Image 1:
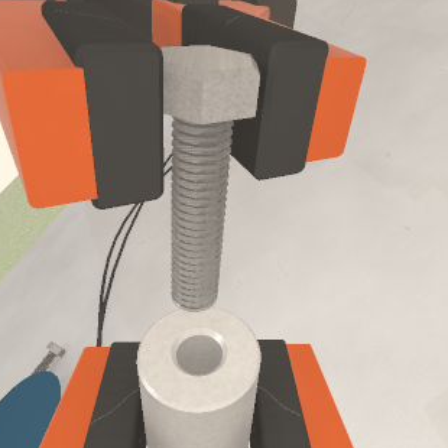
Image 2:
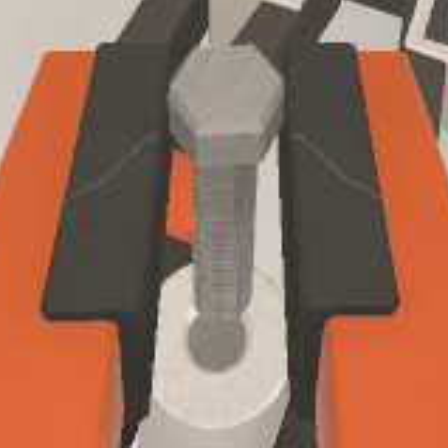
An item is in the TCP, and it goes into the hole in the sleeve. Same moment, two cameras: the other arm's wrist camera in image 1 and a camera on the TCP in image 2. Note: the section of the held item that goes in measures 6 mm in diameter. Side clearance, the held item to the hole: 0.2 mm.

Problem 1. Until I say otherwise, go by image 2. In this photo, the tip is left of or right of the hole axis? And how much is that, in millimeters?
0 mm
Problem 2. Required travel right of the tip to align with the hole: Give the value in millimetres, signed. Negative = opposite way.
0
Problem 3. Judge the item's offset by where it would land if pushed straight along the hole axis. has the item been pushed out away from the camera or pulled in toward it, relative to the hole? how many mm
pulled in toward the camera, 1 mm
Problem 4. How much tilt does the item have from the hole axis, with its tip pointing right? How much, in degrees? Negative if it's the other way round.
+2
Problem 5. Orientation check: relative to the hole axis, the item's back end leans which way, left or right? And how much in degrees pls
Left, 2°
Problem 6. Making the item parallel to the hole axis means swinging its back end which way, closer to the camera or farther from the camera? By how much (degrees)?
0°
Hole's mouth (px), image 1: (199, 350)
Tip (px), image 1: (194, 295)
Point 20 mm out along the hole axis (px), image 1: (200, 234)
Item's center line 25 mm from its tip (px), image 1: (203, 103)
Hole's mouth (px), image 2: (217, 333)
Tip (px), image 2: (222, 295)
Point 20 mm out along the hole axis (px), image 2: (226, 211)
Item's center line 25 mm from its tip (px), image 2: (226, 118)
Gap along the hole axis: 9 mm
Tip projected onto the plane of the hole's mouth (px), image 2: (218, 348)
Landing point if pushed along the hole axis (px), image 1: (194, 342)
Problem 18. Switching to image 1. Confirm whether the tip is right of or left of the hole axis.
Left
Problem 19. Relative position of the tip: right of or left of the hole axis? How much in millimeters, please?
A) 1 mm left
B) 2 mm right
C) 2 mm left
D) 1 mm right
A
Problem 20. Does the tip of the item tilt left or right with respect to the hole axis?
Left
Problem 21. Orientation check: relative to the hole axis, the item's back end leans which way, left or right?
Right
